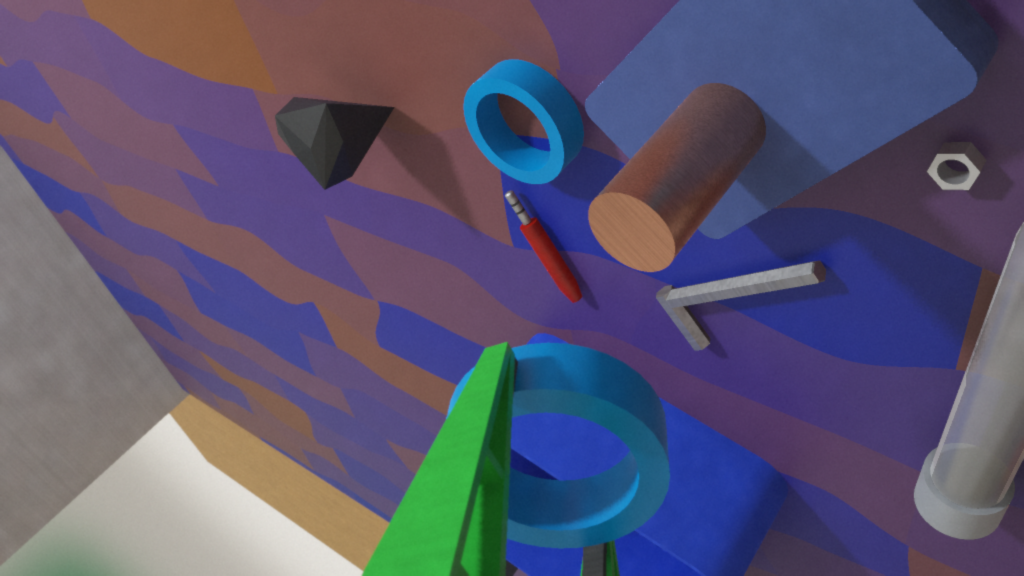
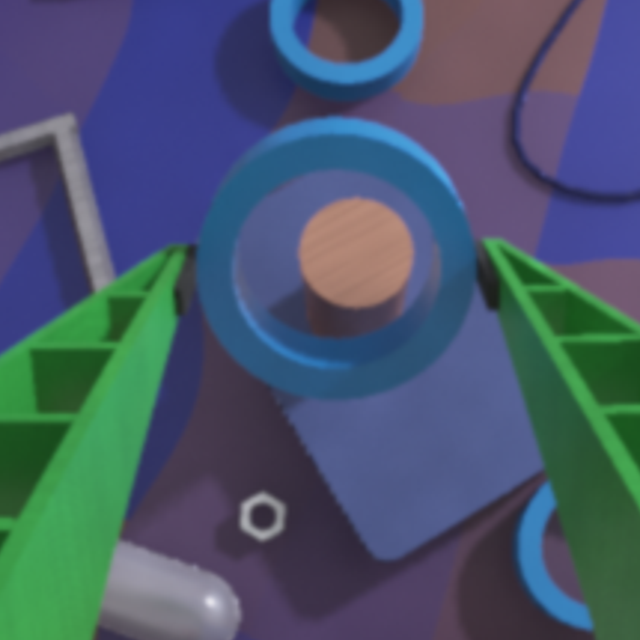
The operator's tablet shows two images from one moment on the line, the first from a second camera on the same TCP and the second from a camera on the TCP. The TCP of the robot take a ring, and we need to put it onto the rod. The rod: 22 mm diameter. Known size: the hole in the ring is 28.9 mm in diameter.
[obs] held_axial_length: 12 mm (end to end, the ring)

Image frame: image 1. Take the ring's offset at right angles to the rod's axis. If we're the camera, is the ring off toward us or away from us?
toward us
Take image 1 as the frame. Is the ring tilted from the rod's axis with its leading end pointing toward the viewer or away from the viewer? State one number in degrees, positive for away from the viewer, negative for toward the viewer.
26
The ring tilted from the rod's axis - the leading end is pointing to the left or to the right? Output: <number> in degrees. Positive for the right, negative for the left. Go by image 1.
-22
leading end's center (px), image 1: (556, 425)
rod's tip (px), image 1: (630, 233)
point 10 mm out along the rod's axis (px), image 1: (606, 261)
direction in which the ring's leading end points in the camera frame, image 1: [0.10, -0.58, 0.81]
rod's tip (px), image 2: (356, 252)
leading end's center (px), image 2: (336, 247)
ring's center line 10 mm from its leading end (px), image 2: (336, 268)
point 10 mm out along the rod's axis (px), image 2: (356, 236)
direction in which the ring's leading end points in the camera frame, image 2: [-0.04, -0.29, 0.95]
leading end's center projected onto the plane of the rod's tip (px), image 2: (337, 325)
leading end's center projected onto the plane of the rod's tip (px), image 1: (691, 250)
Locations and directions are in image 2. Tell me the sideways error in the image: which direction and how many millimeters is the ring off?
Left, 3 mm
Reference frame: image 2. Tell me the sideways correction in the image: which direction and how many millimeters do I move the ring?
Right, 3 mm
